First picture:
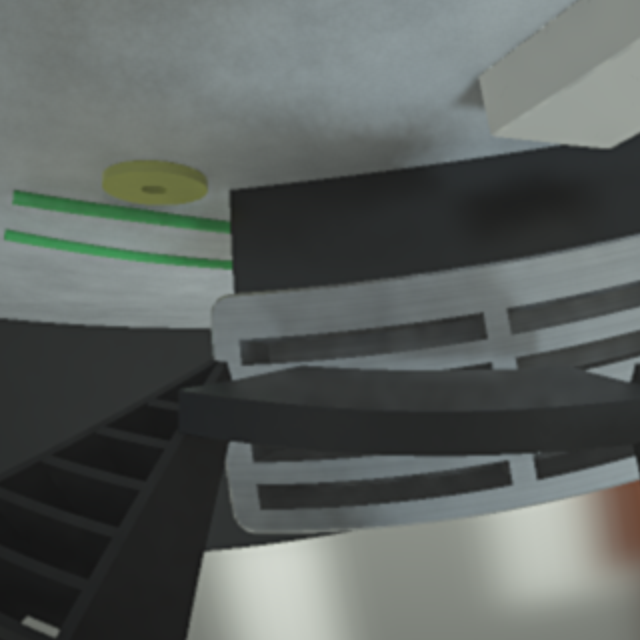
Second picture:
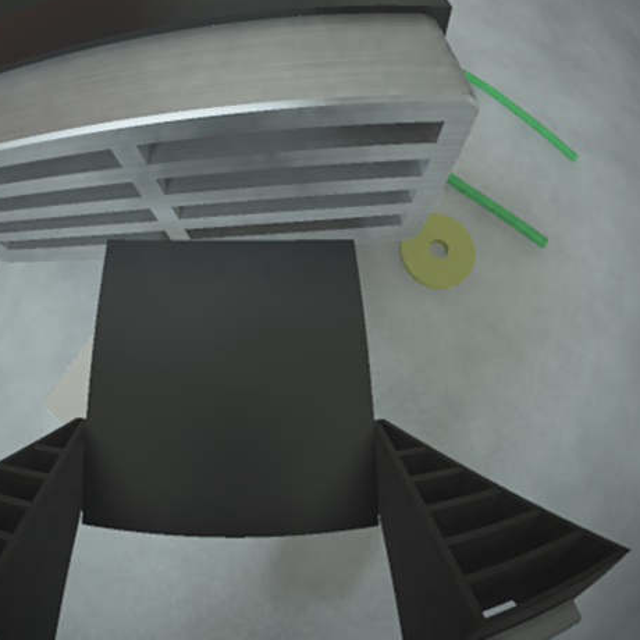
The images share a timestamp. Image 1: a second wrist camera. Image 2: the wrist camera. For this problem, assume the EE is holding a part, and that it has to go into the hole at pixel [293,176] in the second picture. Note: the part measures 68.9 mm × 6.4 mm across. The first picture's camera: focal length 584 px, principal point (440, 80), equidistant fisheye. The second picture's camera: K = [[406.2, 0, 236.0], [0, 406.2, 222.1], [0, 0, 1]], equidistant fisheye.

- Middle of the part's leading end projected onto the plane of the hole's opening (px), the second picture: (230, 211)
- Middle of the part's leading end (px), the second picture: (230, 244)
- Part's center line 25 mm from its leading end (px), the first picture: (432, 392)
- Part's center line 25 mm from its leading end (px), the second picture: (229, 332)
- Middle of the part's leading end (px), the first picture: (434, 382)
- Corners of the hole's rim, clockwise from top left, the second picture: (155, 179), (430, 158), (423, 176), (164, 195)

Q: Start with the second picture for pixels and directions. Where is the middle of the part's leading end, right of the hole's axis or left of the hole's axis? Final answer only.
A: Left

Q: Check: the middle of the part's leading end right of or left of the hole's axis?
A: Left

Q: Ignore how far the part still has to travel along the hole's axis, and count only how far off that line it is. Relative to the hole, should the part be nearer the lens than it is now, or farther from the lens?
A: Nearer

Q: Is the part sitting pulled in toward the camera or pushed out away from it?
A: Pushed out away from the camera, 17.1 mm.
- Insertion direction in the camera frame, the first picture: [0.00, 0.46, 0.89]
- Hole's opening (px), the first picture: (374, 442)

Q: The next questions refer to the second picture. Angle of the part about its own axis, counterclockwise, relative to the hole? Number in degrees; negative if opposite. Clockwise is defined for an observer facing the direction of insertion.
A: -9

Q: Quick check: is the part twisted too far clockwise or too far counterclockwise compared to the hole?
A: clockwise

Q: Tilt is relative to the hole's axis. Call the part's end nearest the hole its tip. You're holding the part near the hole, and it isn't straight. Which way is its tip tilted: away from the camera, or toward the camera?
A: away
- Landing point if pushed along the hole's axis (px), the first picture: (434, 380)
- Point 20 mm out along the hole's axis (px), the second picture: (299, 248)
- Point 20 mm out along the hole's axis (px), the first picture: (365, 454)

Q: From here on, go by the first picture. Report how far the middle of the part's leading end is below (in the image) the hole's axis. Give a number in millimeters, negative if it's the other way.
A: -18.3
